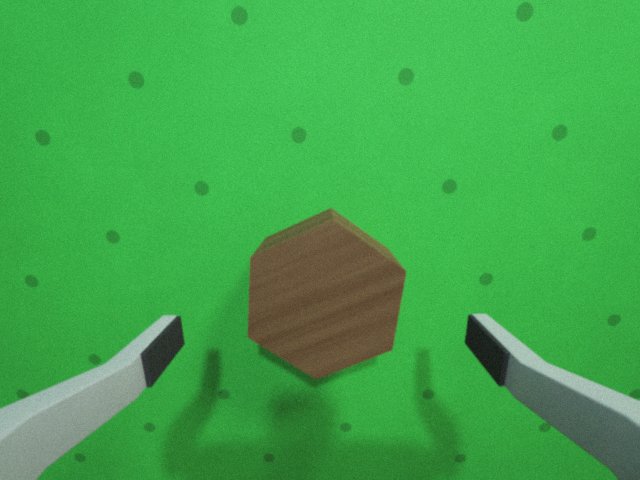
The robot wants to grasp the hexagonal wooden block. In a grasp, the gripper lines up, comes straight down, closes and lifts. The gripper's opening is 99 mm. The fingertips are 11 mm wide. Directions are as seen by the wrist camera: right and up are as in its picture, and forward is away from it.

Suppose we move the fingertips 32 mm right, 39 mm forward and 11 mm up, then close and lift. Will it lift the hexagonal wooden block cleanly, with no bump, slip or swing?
No

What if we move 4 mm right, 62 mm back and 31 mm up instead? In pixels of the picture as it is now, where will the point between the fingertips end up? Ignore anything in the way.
(356, 240)
